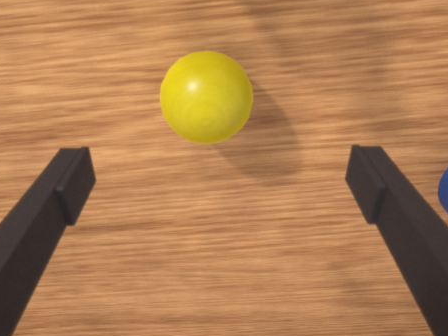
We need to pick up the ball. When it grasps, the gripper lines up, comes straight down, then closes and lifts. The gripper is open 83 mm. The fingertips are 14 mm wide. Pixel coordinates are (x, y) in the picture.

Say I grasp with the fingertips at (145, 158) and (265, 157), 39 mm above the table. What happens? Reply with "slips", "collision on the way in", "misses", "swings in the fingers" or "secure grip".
misses
